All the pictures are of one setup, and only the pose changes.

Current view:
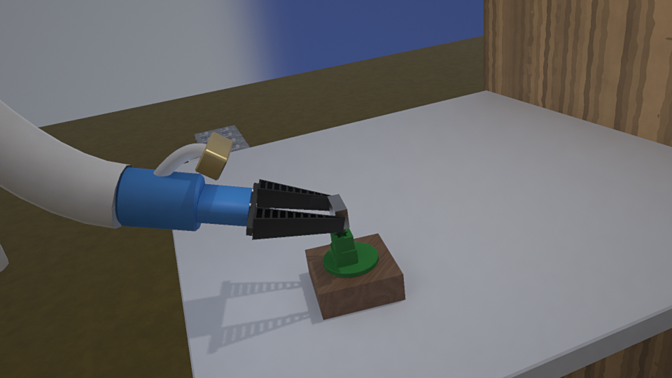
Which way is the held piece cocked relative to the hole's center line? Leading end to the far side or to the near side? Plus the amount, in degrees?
Near side, 0.2°
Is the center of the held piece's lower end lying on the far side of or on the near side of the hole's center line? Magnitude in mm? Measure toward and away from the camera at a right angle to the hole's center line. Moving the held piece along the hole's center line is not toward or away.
Near side, 0.1 mm
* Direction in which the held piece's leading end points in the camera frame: [0.13, 0.90, 0.42]

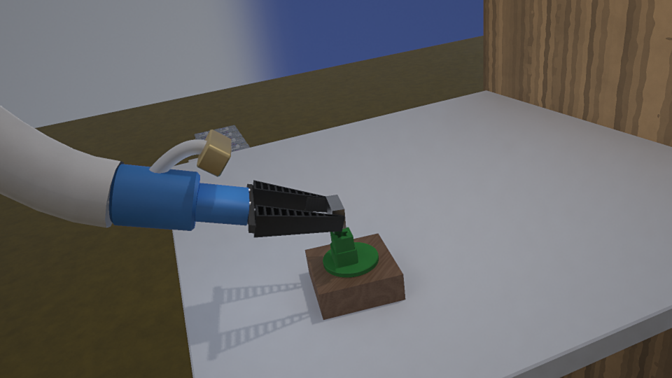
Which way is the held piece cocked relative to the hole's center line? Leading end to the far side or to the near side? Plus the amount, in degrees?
Near side, 2.0°
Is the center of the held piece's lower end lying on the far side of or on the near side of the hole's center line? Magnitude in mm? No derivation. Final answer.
0.0 mm
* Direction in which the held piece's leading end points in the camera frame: [0.08, 0.92, 0.39]

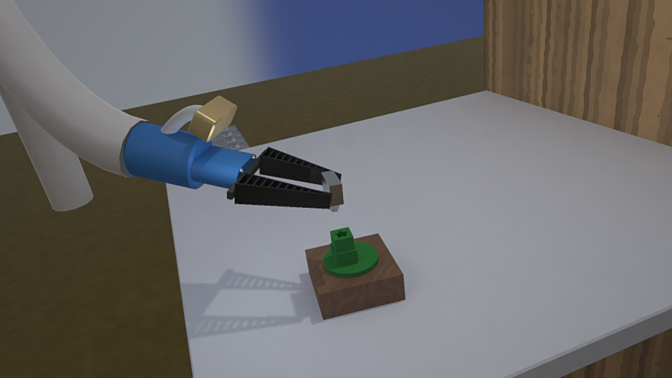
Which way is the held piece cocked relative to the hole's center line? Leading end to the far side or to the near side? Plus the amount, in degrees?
Near side, 1.3°
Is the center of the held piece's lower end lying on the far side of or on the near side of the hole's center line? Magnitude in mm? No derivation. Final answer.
Near side, 5.4 mm
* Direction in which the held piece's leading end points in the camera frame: [0.08, 0.91, 0.40]

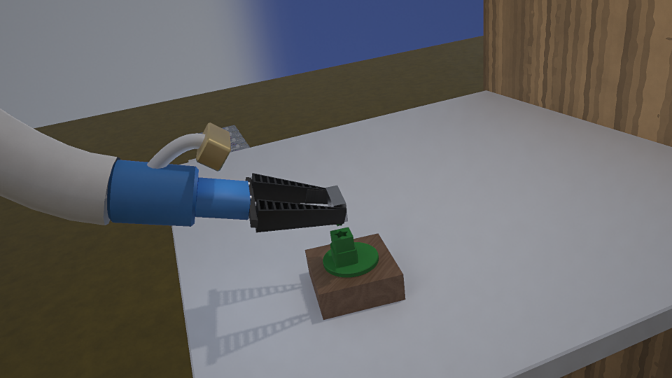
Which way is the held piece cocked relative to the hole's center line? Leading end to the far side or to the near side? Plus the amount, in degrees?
Far side, 5.4°
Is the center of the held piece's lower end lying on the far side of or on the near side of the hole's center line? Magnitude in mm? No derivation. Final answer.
Far side, 2.4 mm
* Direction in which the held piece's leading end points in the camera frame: [0.10, 0.86, 0.51]

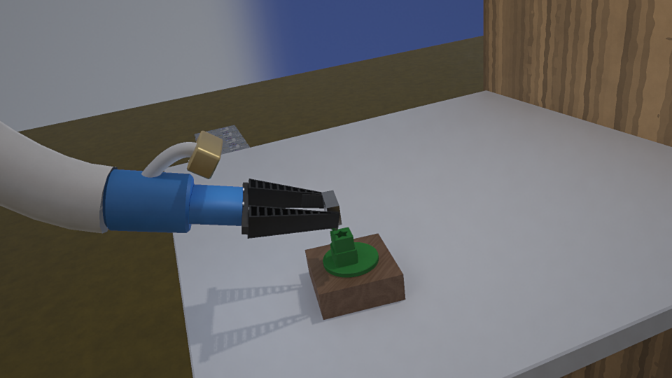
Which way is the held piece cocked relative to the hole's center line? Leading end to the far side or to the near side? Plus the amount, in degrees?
0.0°
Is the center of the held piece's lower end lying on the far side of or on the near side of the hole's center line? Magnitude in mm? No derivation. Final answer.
Near side, 1.2 mm
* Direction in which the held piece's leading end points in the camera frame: [0.13, 0.90, 0.42]

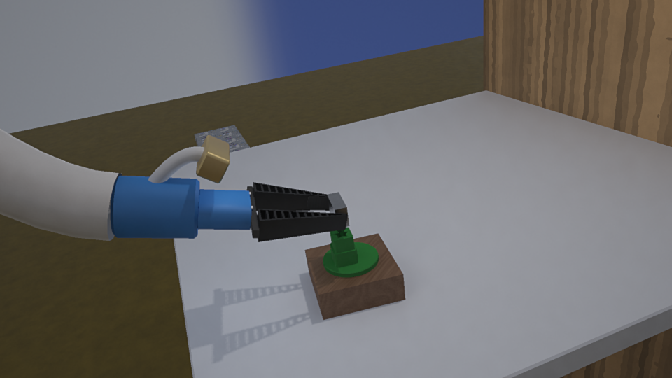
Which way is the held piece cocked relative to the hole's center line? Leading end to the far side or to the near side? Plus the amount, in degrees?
0.0°
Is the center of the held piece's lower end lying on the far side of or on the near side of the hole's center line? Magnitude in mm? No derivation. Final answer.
0.0 mm
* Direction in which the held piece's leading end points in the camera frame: [0.13, 0.90, 0.42]
